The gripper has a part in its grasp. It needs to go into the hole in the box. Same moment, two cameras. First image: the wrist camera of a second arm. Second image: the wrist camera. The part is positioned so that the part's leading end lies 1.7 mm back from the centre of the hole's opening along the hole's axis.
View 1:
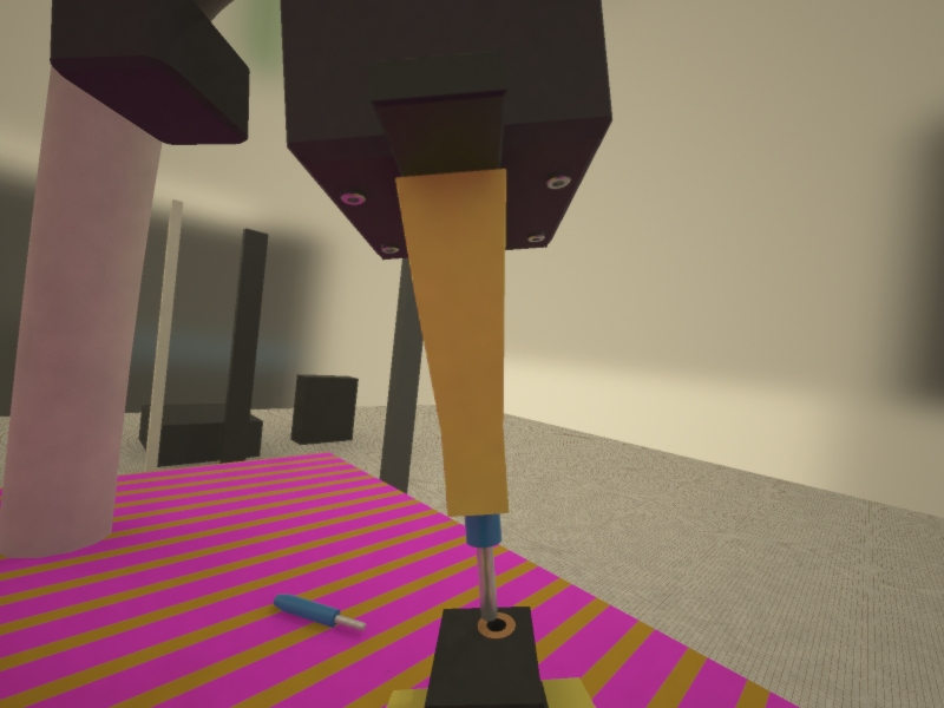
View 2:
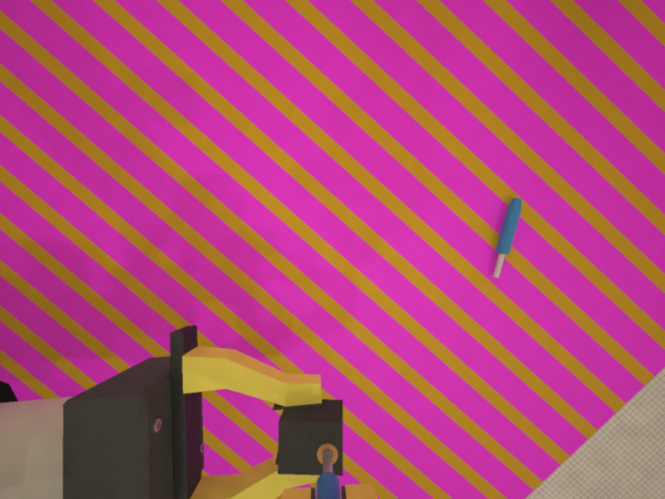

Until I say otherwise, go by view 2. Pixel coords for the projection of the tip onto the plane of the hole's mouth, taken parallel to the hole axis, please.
(327, 450)
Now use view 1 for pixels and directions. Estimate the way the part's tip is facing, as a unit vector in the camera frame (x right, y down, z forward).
[0.07, 1.00, -0.06]
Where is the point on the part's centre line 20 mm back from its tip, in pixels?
(483, 531)
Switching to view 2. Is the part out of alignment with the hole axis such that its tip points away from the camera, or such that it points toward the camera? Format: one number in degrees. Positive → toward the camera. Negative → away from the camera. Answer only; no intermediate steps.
-1
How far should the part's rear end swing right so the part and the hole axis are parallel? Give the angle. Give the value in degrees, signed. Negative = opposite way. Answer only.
-4
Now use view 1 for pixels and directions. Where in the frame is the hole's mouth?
(496, 625)
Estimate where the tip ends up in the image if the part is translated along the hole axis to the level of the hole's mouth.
(490, 625)
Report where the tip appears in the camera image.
(489, 618)
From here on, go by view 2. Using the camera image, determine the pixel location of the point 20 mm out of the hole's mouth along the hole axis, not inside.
(324, 490)
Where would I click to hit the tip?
(327, 453)
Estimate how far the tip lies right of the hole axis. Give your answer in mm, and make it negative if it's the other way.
-0.2
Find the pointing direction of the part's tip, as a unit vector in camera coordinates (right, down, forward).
[-0.04, 0.09, 1.00]
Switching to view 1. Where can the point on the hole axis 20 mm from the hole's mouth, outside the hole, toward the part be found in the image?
(490, 541)
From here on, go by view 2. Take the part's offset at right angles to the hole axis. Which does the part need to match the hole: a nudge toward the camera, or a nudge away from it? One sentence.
It needs a nudge away from the camera.
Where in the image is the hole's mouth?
(327, 454)
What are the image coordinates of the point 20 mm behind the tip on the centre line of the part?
(328, 488)
